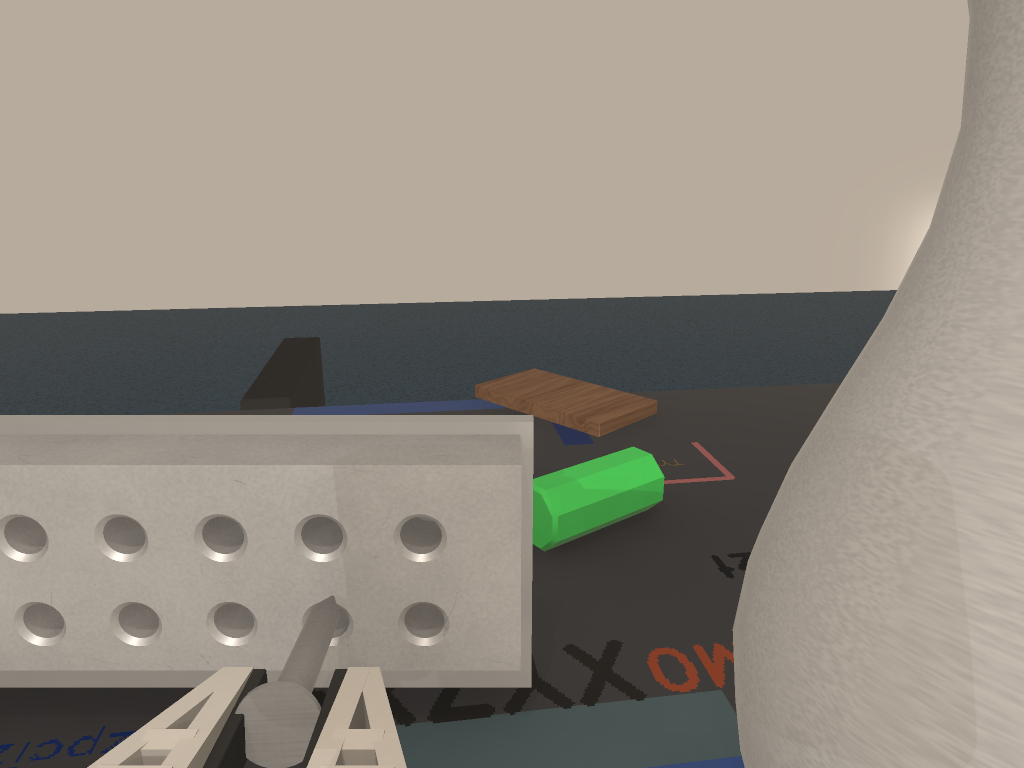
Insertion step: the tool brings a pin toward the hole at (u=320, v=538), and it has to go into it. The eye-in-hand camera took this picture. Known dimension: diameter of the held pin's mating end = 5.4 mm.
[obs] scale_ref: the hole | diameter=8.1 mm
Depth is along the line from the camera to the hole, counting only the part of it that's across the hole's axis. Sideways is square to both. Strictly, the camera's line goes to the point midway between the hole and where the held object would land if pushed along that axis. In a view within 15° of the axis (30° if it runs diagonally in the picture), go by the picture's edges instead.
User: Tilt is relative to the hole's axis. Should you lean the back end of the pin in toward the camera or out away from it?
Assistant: away
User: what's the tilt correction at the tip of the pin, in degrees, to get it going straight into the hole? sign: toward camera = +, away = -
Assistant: +11.6°
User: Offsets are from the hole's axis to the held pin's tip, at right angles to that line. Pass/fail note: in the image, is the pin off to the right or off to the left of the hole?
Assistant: Off to the right
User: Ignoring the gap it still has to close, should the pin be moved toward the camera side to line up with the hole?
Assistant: Yes
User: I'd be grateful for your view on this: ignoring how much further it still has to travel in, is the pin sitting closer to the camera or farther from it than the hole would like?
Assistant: farther
